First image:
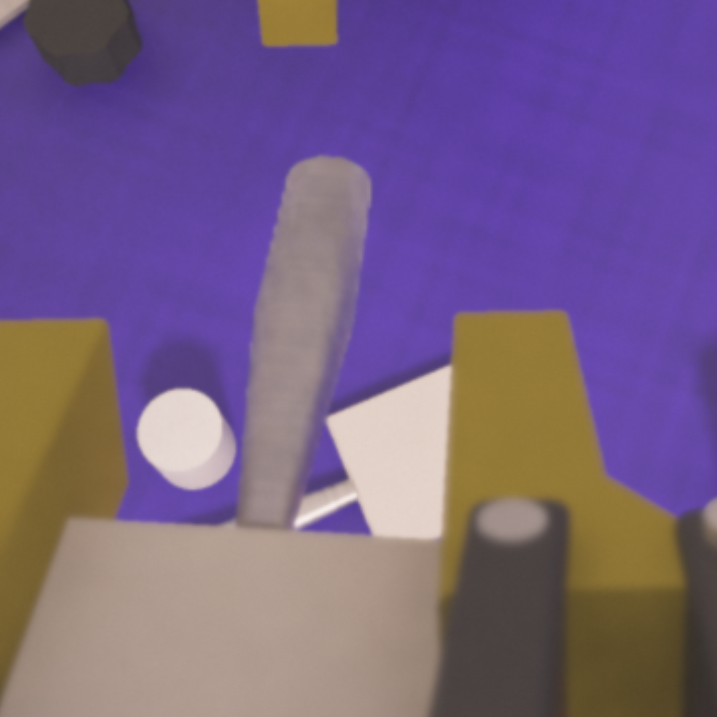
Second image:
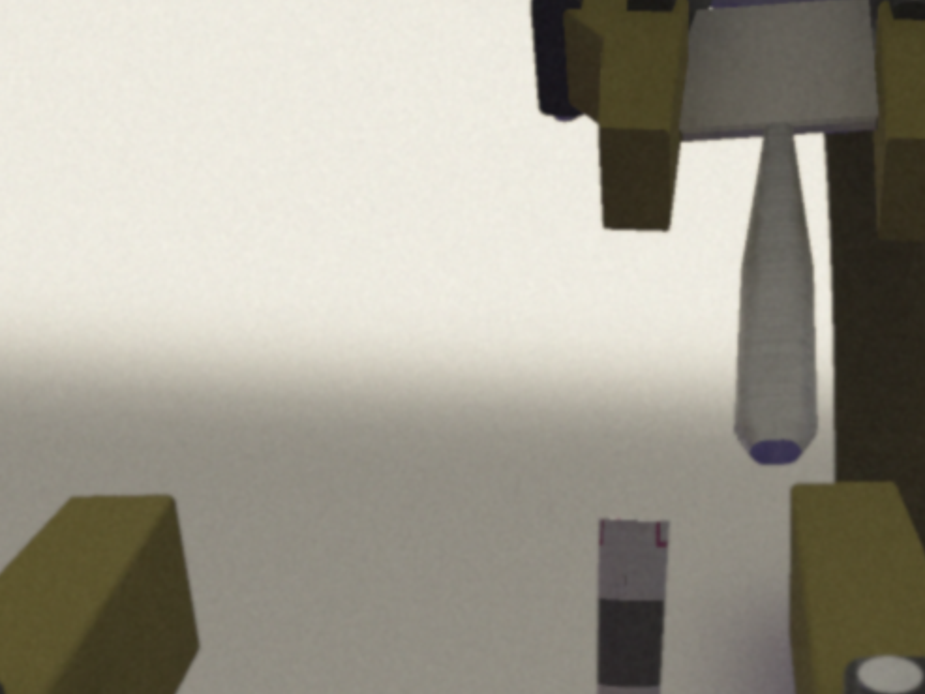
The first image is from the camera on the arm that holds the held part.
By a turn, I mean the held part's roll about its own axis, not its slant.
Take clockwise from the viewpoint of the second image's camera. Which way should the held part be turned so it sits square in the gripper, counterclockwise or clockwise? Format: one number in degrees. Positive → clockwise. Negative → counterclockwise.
+6
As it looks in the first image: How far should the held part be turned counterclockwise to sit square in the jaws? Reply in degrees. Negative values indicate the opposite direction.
+6
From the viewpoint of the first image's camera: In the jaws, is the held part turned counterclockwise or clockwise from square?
Clockwise
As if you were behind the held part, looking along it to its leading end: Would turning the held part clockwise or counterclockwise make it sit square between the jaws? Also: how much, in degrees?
6° counterclockwise
